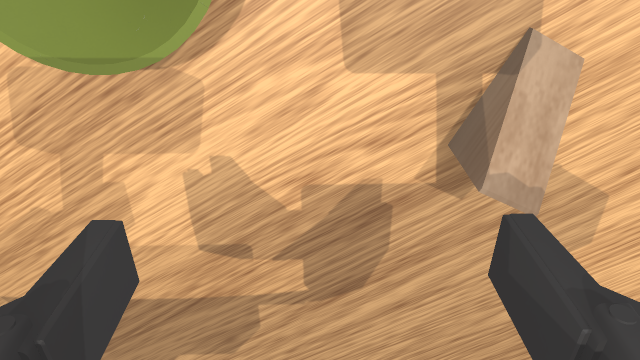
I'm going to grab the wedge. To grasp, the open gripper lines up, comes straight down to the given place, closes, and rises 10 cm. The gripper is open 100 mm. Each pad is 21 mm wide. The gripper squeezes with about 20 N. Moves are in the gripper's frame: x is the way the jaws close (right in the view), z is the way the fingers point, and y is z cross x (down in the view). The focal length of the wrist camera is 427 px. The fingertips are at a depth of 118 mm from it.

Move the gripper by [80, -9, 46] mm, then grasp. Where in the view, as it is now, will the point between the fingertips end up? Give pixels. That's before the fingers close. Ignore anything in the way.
[534, 145]

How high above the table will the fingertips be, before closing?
31 mm

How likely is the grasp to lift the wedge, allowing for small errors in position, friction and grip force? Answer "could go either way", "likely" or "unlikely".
could go either way

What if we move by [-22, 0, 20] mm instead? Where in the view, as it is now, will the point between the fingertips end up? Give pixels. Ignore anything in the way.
[243, 210]
